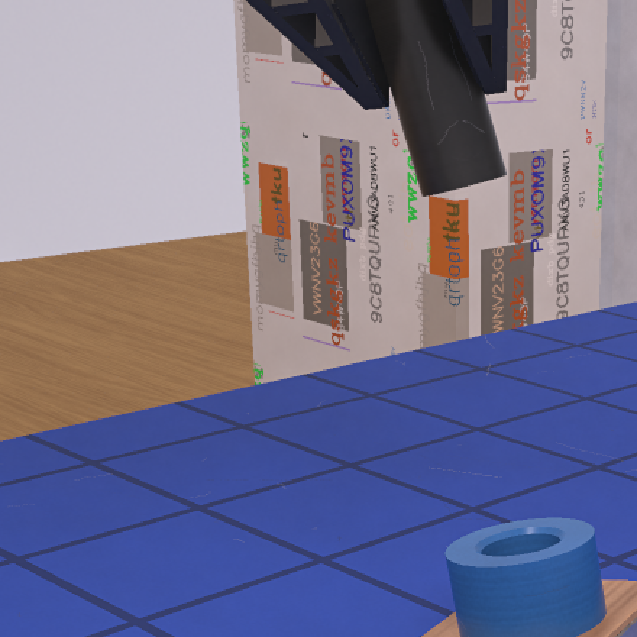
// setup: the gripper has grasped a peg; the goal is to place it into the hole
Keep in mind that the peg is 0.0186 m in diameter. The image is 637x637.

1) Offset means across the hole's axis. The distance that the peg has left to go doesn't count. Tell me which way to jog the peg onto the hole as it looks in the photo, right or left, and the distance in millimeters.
Left, 0.7 millimeters
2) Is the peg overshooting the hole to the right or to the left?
right
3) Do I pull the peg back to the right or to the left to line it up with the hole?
left
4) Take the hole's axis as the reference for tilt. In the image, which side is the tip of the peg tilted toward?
Right
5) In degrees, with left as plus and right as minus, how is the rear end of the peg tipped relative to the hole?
+7°
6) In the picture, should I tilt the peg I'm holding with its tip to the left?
Yes
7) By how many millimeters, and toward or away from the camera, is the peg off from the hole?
8.5 mm toward the camera.
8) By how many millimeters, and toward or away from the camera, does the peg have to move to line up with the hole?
8.5 mm away from the camera.
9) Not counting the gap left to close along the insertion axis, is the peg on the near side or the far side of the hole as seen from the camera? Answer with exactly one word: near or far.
near
